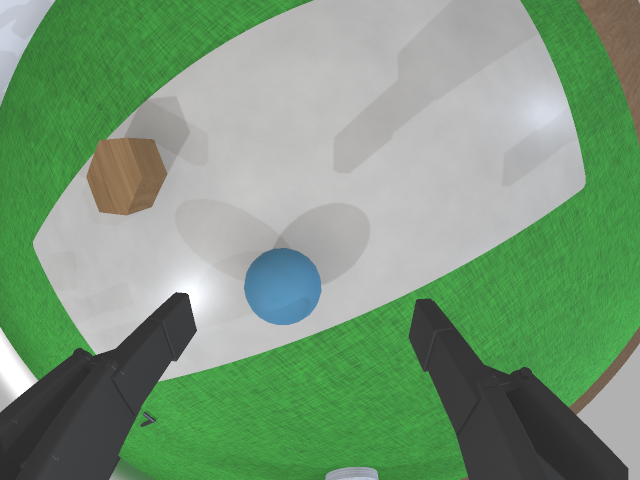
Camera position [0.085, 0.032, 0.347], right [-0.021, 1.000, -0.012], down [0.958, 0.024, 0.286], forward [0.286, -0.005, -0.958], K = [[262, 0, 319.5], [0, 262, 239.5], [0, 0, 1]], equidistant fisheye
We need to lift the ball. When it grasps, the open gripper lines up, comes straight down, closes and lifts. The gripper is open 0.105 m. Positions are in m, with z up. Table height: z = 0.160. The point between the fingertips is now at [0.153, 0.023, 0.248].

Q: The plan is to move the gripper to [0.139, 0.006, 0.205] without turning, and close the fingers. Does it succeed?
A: No

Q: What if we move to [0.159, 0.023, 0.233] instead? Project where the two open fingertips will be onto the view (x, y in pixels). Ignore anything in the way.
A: [206, 308] and [401, 313]

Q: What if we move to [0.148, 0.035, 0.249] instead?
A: [212, 307] and [436, 310]

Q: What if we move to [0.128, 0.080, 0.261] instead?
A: [307, 286] and [532, 279]

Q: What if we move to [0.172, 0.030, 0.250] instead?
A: [211, 346] and [418, 350]

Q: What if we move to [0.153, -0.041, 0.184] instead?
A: [158, 260] and [290, 265]

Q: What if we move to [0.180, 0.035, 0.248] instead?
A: [223, 357] and [422, 360]

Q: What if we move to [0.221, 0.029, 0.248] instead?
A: [227, 402] and [397, 407]

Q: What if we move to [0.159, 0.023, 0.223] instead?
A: [212, 298] and [397, 303]
